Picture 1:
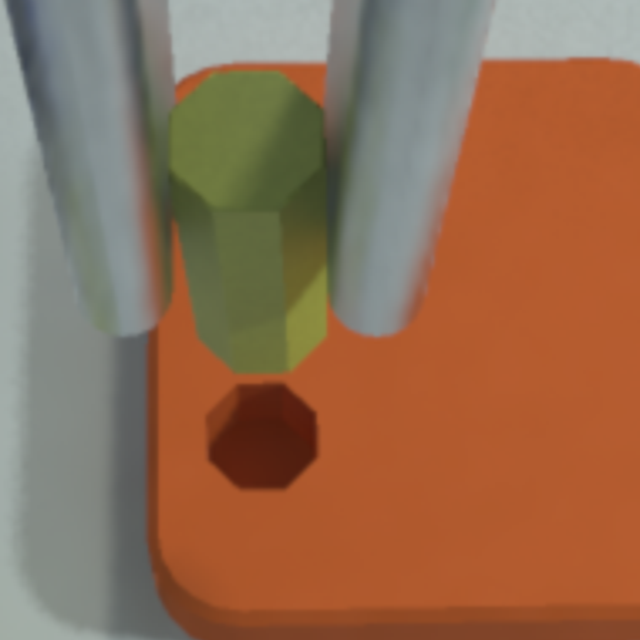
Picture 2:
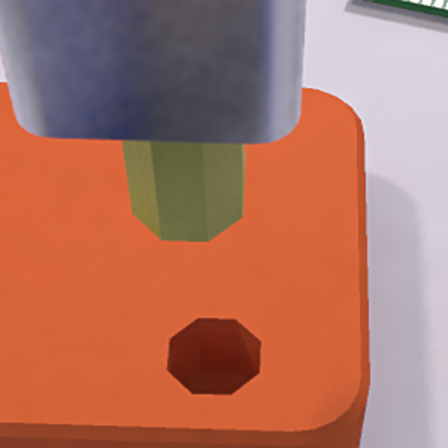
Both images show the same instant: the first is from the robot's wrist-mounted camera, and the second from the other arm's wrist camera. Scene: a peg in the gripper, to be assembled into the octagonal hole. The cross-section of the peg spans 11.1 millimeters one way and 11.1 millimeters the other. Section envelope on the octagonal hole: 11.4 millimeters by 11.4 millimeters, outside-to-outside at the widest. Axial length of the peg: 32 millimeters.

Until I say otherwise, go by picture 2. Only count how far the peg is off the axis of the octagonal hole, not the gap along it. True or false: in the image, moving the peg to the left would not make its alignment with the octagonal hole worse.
False
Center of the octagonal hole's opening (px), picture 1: (261, 435)
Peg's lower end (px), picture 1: (262, 314)
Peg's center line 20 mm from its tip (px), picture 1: (252, 213)
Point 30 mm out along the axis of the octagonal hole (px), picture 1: (264, 322)
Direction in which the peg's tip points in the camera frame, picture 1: [0.04, 0.39, 0.92]
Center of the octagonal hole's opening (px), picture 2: (214, 355)
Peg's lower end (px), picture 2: (189, 199)
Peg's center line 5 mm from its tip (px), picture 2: (186, 165)
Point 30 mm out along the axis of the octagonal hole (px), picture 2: (205, 181)
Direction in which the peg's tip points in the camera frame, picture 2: [0.03, 0.47, 0.88]
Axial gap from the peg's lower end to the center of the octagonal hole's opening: 27.5 mm
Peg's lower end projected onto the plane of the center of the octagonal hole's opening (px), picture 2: (199, 356)
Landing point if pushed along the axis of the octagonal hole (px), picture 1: (260, 419)
